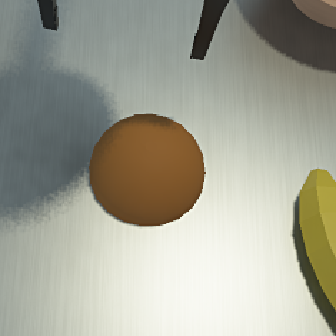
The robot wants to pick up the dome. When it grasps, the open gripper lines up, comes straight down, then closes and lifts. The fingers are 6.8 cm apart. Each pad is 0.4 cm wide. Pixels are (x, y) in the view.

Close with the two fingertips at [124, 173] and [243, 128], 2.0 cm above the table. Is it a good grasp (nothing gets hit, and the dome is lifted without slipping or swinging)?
No.
